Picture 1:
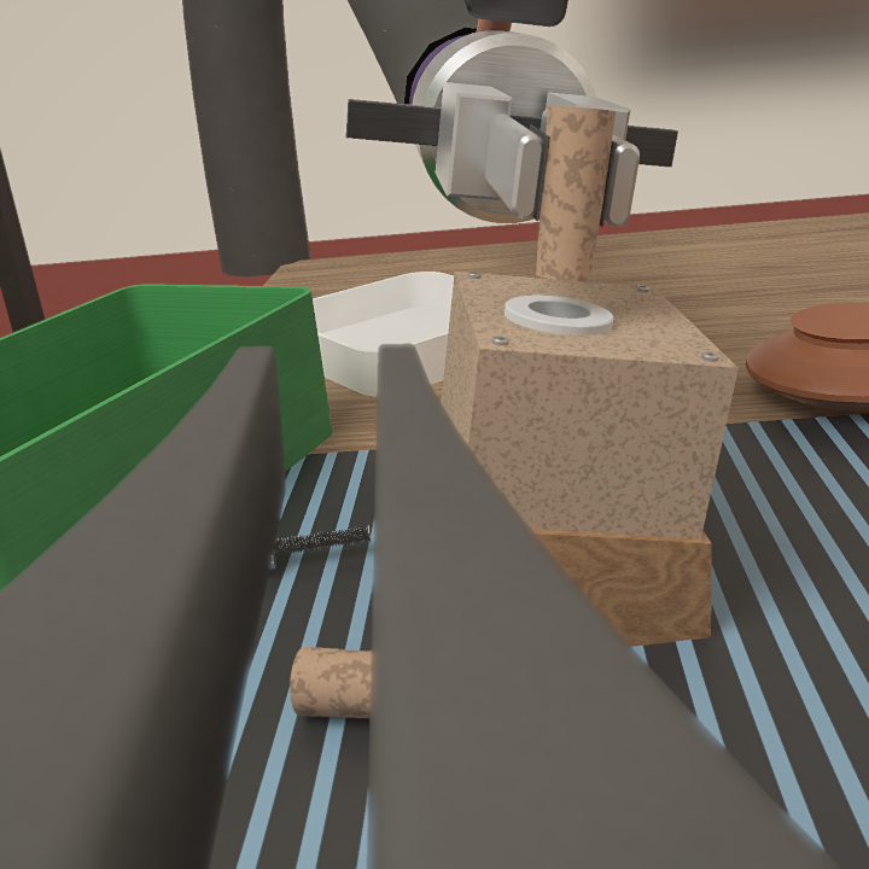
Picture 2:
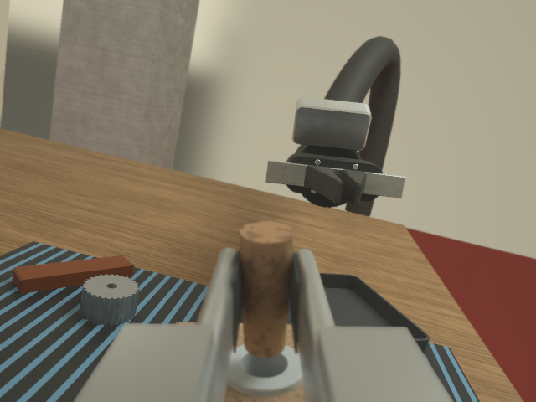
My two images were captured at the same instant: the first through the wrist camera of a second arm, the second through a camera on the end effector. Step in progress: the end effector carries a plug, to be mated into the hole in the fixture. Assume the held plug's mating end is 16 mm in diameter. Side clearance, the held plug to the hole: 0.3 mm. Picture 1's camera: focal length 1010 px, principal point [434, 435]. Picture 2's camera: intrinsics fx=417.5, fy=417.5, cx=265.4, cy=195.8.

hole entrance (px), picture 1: [559, 309]
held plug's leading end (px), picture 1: [563, 277]
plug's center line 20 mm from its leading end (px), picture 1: [571, 199]
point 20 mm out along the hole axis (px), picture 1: [570, 234]
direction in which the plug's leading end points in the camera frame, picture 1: [-0.08, 0.96, 0.27]
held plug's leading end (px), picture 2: [264, 343]
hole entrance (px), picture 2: [264, 362]
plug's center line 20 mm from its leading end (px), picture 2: [265, 293]
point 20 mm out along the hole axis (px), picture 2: [264, 310]
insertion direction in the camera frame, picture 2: [-0.01, 0.98, 0.21]
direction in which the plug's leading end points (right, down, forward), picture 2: [-0.02, 0.95, 0.32]
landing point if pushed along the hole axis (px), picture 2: [264, 365]
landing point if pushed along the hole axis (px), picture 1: [558, 307]
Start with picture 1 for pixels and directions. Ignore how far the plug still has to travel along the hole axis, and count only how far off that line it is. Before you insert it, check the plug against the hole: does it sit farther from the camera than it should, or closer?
Farther
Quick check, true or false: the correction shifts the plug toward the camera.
True
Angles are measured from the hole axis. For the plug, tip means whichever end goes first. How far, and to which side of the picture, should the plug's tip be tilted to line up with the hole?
2° to the left
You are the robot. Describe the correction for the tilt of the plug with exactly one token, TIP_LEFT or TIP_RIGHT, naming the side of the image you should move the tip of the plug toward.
TIP_LEFT
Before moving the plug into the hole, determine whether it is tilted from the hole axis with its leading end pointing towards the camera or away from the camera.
towards
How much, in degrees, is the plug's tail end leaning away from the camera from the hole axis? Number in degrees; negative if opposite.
6
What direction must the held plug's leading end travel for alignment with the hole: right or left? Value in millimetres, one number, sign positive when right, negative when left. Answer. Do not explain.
0.3
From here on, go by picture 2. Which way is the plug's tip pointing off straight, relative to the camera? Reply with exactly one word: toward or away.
away
